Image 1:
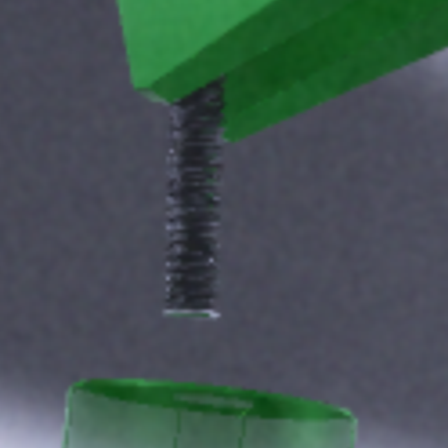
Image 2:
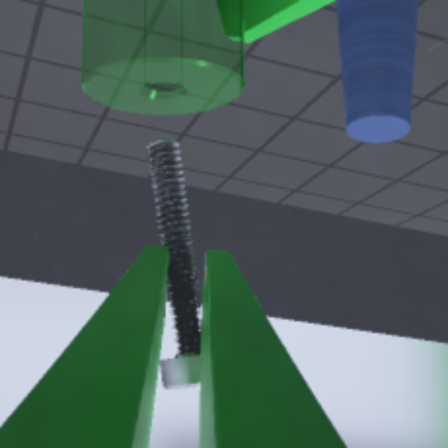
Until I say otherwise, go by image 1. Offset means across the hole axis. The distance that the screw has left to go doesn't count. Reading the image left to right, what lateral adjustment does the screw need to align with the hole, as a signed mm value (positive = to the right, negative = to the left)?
+2.1 mm
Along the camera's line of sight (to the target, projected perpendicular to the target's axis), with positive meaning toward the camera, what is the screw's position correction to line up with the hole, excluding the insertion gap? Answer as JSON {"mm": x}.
{"mm": 1.8}
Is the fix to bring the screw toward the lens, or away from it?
Toward the lens, 1.8 mm.
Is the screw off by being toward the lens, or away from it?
Away from the lens, 1.8 mm.
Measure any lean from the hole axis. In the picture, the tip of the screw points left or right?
right
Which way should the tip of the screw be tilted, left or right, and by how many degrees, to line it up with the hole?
Left, 4 degrees
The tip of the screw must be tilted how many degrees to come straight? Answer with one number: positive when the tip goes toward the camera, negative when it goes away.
+6°
